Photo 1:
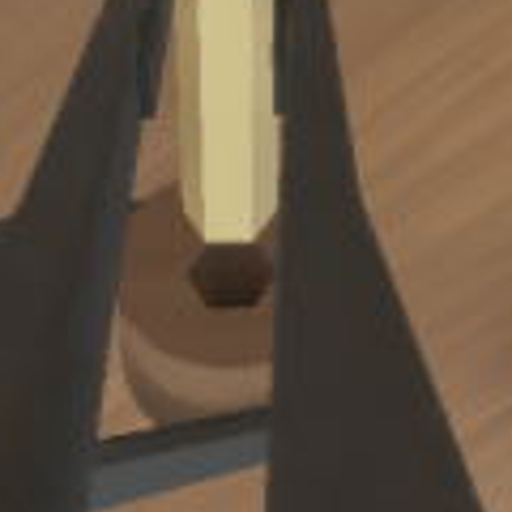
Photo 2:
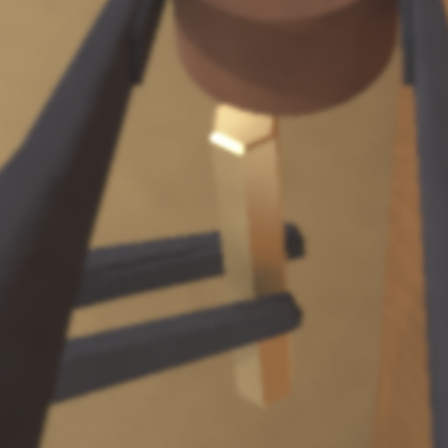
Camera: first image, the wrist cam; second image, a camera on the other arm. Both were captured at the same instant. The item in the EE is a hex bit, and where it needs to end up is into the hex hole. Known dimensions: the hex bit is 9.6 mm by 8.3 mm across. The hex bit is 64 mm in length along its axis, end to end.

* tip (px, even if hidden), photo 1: (229, 211)
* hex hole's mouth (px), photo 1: (231, 274)
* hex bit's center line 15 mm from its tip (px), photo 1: (228, 114)
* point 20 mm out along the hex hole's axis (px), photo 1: (223, 156)
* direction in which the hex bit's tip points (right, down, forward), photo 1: [-0.02, 0.77, 0.64]
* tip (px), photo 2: (244, 121)
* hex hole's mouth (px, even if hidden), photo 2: (273, 34)
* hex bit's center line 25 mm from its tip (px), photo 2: (253, 234)
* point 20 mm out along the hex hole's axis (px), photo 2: (279, 141)
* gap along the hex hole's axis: 16.7 mm
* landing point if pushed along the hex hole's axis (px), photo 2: (237, 30)
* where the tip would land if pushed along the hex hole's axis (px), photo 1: (236, 309)

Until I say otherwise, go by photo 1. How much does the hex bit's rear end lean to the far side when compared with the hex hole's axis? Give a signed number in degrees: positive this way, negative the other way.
0

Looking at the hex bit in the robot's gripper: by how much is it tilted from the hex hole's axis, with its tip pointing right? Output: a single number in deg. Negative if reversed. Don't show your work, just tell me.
-2

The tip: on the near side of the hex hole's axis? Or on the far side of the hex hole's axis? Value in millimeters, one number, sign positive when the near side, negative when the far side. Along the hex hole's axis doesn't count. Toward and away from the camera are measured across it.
4.6

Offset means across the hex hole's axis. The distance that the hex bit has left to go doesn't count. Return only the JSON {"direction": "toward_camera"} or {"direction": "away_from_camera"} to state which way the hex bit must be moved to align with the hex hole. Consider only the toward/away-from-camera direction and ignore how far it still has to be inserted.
{"direction": "away_from_camera"}

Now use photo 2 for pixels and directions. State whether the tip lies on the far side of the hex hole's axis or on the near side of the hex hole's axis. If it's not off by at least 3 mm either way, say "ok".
ok

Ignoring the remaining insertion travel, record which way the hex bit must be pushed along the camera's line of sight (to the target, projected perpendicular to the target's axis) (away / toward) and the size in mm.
Toward, 1.1 mm
